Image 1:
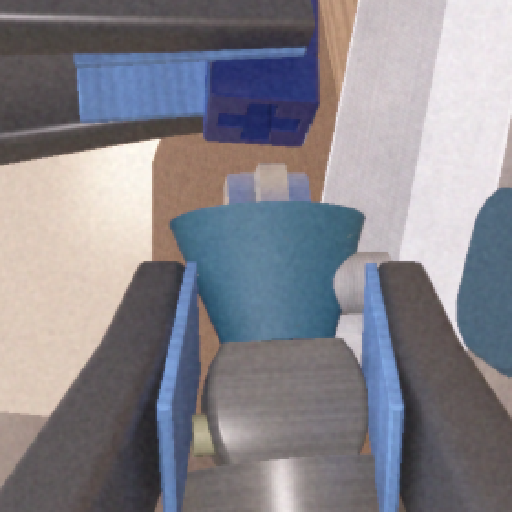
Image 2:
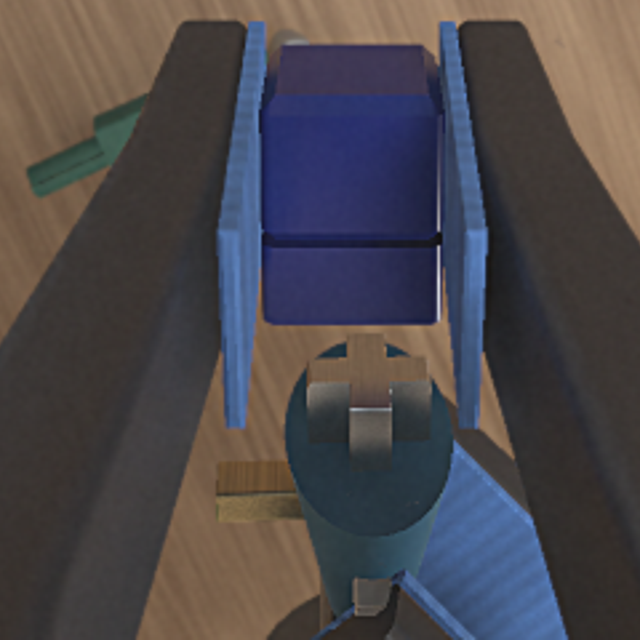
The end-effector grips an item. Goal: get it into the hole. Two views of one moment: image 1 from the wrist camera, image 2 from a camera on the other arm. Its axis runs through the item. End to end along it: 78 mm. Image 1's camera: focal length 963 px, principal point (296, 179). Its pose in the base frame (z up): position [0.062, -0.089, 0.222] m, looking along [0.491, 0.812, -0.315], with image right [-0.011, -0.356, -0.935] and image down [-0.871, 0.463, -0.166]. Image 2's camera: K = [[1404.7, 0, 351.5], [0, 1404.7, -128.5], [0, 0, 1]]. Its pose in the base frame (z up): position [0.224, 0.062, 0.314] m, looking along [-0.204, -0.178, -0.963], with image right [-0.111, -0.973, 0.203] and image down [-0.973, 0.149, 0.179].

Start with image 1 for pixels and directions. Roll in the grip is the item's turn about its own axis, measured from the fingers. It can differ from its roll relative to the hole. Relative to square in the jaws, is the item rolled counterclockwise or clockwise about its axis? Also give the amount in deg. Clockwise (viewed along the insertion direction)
10 degrees clockwise
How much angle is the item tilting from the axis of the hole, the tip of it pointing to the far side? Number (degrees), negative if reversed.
-1
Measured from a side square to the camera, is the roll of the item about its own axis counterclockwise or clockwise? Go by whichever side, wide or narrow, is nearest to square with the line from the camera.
clockwise
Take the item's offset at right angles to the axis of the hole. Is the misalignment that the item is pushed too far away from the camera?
No
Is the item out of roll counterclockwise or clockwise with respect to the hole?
clockwise
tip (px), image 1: (265, 178)
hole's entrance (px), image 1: (259, 123)
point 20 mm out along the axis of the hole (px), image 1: (257, 234)
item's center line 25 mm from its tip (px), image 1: (277, 327)
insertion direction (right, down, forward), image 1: [0.00, -0.92, 0.39]
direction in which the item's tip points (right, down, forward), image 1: [-0.09, -0.92, 0.38]
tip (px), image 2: (368, 369)
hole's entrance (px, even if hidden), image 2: (352, 282)
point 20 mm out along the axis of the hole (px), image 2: (352, 449)
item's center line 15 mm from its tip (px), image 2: (368, 483)
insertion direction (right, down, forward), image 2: [0.00, -0.98, -0.21]
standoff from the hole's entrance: 10.8 mm
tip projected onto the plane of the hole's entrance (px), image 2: (368, 277)
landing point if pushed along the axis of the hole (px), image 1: (266, 118)
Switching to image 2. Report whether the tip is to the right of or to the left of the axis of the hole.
right
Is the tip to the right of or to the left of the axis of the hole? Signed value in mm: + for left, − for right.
-1.8
